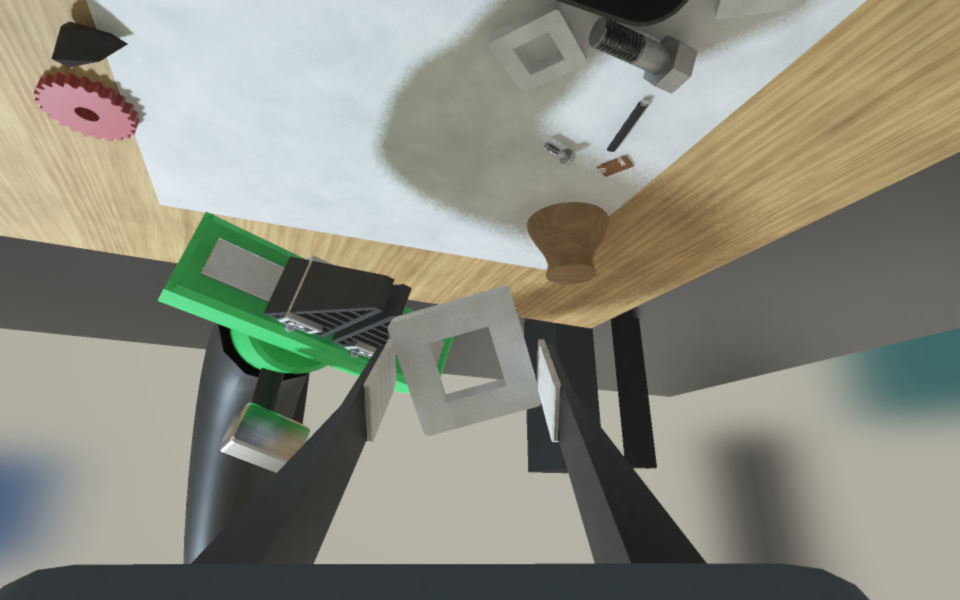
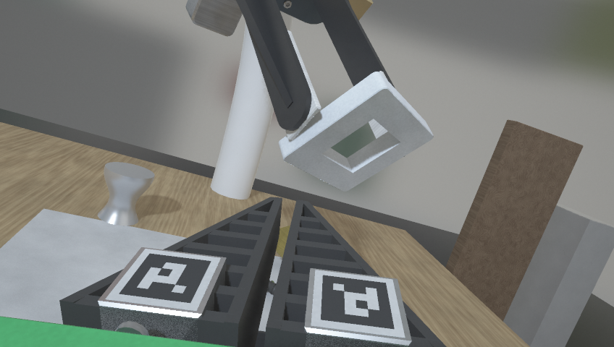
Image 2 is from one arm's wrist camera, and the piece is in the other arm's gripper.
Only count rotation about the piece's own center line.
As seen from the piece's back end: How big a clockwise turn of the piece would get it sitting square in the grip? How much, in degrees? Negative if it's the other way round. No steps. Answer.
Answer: 17

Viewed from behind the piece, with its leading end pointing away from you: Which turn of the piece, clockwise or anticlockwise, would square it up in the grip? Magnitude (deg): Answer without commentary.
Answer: clockwise, 17 degrees
